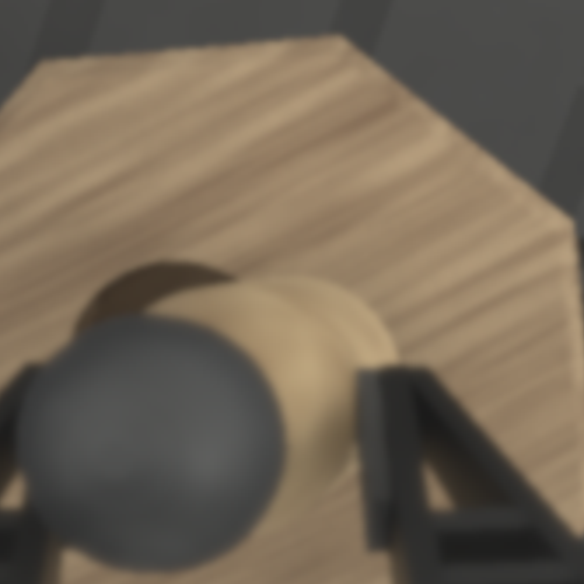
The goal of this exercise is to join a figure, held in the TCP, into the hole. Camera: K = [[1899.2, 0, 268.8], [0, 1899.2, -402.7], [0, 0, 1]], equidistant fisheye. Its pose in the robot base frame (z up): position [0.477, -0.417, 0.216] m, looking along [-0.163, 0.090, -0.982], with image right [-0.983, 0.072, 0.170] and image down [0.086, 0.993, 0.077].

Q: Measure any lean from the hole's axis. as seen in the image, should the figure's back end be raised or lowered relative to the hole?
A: it should be lowered.

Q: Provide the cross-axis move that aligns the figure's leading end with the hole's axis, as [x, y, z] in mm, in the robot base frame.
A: [9.2, -1.5, -2.3]

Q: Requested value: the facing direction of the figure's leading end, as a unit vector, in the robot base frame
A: [-0.33, 0.41, -0.85]

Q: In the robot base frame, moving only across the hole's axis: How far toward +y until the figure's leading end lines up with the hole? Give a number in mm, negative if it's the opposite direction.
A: -1.5

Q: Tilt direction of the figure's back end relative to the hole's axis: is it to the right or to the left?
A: Left

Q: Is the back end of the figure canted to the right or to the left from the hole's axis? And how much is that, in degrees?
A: 9° left

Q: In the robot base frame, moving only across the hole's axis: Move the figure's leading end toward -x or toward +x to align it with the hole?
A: +x

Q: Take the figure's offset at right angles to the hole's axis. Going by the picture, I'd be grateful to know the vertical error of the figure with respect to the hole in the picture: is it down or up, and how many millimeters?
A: Down, 1.0 mm

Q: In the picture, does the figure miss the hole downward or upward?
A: It misses downward in the picture.

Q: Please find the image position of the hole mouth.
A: [175, 367]

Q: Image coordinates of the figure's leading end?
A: [292, 382]

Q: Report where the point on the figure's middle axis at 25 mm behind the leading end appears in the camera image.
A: [220, 414]

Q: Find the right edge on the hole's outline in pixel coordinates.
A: [285, 368]

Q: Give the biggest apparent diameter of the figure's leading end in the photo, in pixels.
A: 204

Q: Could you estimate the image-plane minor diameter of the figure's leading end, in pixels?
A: 199

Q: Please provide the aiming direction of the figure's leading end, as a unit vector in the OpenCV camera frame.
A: [0.20, 0.31, 0.93]

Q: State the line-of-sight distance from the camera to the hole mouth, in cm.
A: 15.9 cm

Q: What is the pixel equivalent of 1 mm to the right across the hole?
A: 12.3

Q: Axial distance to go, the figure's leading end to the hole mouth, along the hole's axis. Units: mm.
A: Hard to tell from nearly end-on: about 0 to 8 mm. A side view would help.

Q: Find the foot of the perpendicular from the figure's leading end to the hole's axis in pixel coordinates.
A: [173, 369]

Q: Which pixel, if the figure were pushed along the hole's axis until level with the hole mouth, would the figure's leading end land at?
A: [292, 380]
